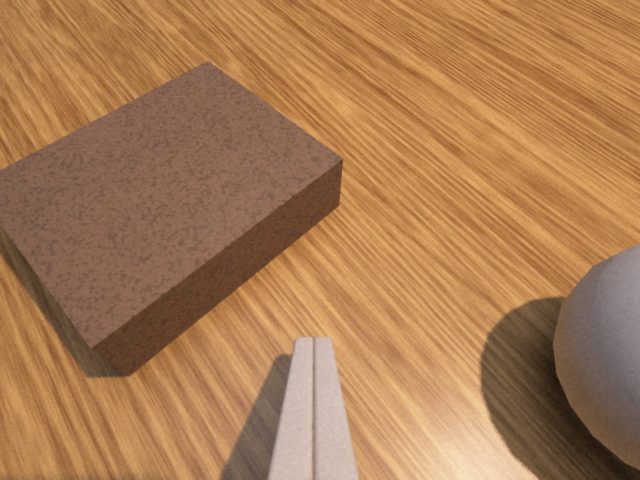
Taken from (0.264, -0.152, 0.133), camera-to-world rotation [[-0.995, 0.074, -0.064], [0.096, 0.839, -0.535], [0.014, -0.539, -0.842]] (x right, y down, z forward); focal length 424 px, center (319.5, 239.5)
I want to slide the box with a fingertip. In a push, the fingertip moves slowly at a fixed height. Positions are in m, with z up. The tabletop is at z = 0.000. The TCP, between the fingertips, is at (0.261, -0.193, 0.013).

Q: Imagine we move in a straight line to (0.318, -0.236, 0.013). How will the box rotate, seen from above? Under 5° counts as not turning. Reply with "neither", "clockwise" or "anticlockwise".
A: clockwise

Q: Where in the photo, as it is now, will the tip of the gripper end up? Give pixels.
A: (129, 235)

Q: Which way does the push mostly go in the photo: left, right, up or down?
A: left
